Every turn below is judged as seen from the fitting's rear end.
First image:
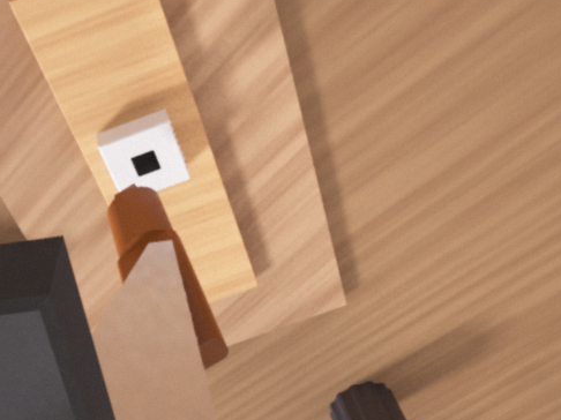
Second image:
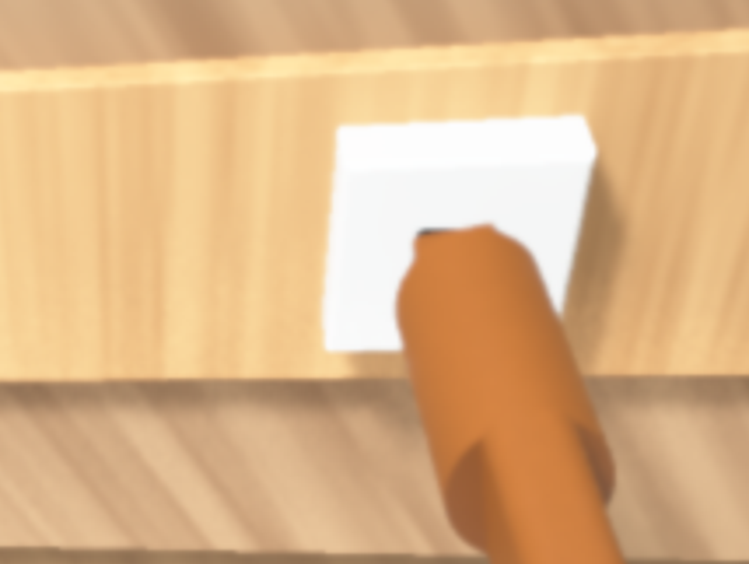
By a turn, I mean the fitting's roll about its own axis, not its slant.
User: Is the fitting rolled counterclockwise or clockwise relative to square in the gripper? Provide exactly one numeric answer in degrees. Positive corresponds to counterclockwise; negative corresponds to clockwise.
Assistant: 20
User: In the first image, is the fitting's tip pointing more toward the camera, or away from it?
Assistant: Away
